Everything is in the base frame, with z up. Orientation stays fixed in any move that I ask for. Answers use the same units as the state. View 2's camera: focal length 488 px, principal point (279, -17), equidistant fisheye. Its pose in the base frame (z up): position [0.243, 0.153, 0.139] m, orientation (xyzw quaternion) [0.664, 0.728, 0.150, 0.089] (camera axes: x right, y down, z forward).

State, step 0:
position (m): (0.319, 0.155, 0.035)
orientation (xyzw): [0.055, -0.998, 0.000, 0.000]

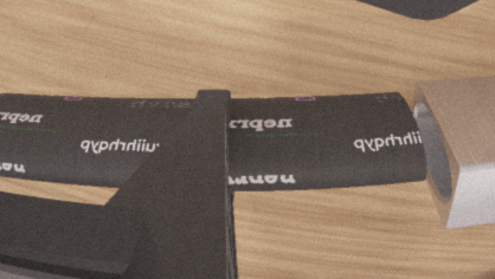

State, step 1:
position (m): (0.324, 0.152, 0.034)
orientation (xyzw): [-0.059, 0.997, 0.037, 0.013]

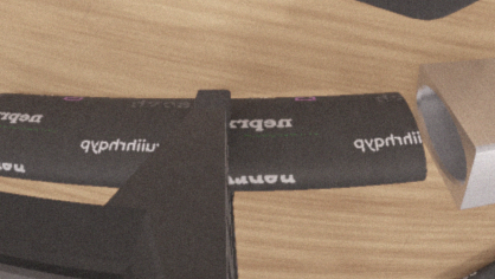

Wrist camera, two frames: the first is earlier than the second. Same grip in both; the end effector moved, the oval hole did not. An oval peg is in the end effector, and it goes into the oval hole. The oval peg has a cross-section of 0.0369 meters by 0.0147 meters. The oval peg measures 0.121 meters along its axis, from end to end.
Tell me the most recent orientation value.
[-0.059, 0.997, 0.037, 0.013]
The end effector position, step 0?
(0.319, 0.155, 0.035)
